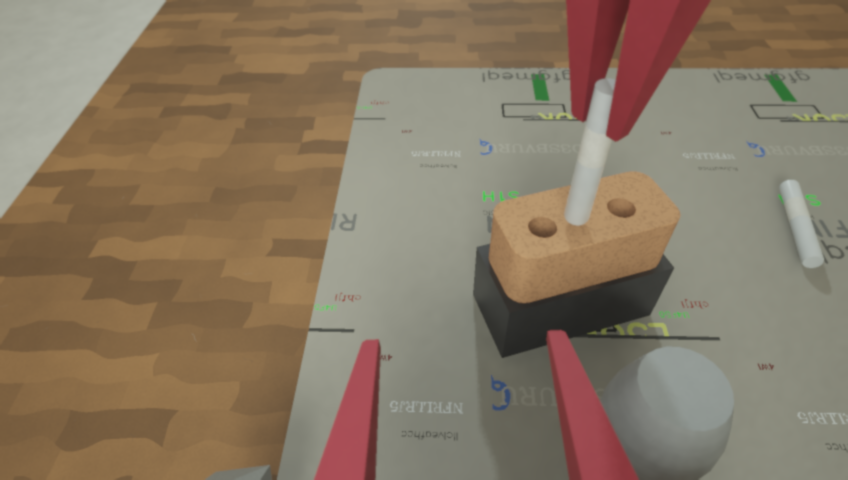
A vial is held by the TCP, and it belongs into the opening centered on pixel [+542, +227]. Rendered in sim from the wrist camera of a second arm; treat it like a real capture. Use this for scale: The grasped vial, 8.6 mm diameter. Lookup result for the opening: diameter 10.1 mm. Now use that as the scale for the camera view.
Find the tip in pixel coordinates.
[576, 217]
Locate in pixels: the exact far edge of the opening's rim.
[545, 217]
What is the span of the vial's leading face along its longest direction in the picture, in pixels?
23 px
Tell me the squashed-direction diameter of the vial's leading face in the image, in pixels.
15 px
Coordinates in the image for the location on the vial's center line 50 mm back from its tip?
[609, 93]
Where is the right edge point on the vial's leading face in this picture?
[587, 219]
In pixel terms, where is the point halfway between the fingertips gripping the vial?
[598, 126]
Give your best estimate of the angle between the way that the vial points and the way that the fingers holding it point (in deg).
0 degrees
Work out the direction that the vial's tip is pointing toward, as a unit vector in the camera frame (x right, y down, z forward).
[0.02, 0.67, 0.74]
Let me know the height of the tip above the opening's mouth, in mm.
2.1 mm
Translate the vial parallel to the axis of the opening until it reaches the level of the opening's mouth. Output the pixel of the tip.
[574, 221]
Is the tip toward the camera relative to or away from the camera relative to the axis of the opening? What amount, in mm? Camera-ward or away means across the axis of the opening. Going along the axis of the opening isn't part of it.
Away, 6.2 mm
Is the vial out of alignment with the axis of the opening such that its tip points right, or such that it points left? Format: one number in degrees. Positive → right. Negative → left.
0
